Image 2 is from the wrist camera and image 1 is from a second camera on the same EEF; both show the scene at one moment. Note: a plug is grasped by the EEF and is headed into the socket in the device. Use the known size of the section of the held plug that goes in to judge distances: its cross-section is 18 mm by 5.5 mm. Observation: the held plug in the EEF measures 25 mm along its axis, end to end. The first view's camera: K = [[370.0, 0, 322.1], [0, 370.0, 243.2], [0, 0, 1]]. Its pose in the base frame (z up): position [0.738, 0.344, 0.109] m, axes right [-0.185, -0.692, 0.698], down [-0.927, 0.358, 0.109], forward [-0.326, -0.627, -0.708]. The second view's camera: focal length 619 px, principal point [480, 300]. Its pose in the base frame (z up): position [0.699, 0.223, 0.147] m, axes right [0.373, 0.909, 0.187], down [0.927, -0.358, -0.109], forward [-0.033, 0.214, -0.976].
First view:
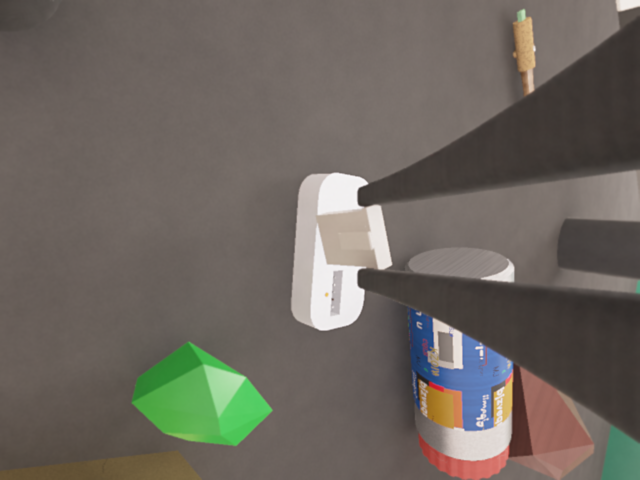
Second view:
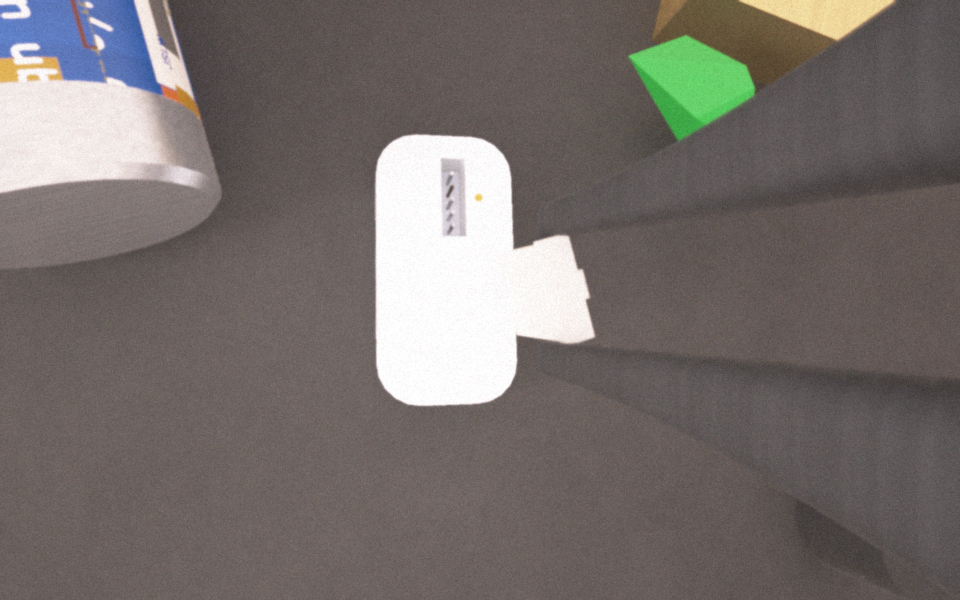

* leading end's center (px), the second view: [517, 291]
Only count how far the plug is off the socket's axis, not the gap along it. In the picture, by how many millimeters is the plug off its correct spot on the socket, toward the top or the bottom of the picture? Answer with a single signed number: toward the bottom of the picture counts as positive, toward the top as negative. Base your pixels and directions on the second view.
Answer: +21.8 mm
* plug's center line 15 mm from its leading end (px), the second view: [543, 290]
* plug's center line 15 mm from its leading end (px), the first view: [355, 237]
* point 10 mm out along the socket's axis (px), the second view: [460, 184]
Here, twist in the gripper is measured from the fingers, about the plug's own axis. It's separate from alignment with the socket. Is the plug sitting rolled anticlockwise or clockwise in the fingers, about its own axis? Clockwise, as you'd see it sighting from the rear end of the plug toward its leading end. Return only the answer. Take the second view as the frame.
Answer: anticlockwise
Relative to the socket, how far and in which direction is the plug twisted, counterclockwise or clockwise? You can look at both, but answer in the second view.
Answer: It's twisted 16° counterclockwise.
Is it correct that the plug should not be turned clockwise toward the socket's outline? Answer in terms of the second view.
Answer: No
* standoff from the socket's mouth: 4.8 mm
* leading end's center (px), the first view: [326, 238]
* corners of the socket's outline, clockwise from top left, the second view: [440, 157], [465, 158], [467, 237], [441, 236]
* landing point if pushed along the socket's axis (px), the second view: [512, 294]
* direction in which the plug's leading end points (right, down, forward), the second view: [-0.29, 0.00, 0.96]
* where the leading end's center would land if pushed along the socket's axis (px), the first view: [317, 237]
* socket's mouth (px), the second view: [453, 197]
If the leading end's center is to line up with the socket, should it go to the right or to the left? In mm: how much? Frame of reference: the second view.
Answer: left, 13.5 mm
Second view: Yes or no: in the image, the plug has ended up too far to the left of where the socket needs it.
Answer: No
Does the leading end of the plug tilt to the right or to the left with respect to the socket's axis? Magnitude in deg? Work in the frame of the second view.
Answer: left, 6°
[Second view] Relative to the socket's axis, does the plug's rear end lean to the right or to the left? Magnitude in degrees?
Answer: right, 6°
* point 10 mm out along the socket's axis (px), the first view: [355, 298]
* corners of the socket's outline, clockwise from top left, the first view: [333, 270], [343, 269], [339, 314], [329, 316]
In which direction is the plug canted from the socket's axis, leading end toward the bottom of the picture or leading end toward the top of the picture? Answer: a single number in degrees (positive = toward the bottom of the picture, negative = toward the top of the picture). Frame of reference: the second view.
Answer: -6
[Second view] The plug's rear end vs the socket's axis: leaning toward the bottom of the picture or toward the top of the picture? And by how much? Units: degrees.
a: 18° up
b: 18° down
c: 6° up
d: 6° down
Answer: d
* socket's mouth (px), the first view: [336, 293]
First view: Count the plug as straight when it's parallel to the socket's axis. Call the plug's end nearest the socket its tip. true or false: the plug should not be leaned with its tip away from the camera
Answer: true
